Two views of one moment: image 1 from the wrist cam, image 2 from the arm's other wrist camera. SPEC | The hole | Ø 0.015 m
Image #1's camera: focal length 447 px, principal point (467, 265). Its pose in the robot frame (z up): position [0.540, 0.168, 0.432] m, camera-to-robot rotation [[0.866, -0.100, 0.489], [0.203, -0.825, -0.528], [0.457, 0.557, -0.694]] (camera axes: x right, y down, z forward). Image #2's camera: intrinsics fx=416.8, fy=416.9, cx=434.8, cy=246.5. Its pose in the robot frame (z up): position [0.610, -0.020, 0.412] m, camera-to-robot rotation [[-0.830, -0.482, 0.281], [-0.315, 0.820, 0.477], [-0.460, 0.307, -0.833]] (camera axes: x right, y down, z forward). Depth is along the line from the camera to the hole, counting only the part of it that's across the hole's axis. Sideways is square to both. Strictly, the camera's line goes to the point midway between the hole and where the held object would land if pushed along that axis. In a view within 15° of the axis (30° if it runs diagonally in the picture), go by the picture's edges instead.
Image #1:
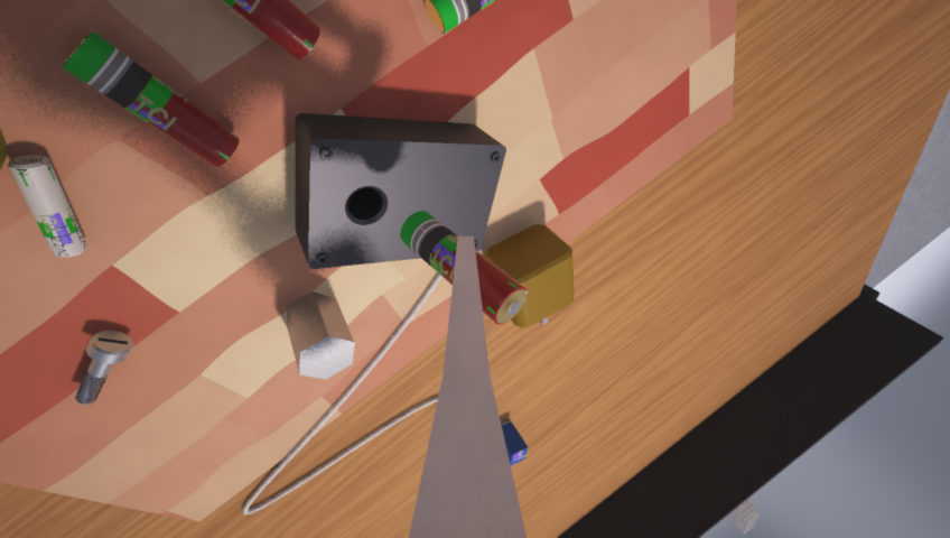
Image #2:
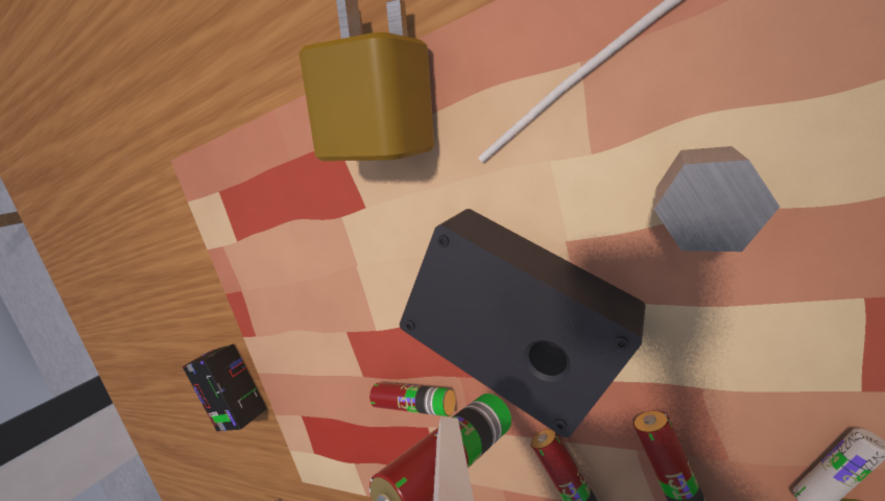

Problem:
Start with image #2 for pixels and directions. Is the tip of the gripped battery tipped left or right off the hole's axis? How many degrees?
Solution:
Right, 14 degrees
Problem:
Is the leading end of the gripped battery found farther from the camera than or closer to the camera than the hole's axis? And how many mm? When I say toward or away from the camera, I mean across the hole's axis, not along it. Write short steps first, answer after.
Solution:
Image #2: tip at (493, 413), hole at (546, 361)
Image #1: tip at (415, 227), hole at (366, 206)
Let g be the gap along the axis, d the offset away from image #2's camera, and s the offset to the right in image #2
s ≈ -8.4 mm
In image #2 it looks 23.7 mm out along the axis: 0.58 g + 0.81 d + 0.03 s = 23.7
In image #1 it looks 15.7 mm out along the axis: 0.54 g - 0.73 d - 0.41 s = 15.7
Solving: g = 31.8 mm, d = 6.8 mm
Final answer: Farther, 6.8 mm
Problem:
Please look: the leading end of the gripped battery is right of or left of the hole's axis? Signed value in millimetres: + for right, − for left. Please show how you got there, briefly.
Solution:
Tip at (493, 413), hole at (546, 361)
Gap along the axis ≈ 31.9 mm
Pushed straight in, it lands at (520, 362)
Its miss has a component of 22.3 px left
Scale that way ≈ 2.64 px/mm
Offset = 22.3 / 2.64 = 8.4 mm
Final answer: -8.4
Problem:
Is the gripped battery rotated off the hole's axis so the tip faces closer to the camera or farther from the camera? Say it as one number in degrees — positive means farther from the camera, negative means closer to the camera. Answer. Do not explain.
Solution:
3
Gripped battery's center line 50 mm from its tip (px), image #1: (511, 306)
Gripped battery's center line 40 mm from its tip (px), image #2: (413, 479)
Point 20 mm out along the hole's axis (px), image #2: (532, 391)
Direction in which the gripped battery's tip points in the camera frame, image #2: [0.65, -0.16, 0.75]
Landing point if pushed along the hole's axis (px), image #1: (386, 189)
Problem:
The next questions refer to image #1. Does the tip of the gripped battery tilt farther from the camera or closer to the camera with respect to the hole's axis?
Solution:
Closer
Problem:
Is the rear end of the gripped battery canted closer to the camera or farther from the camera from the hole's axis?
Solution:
Farther
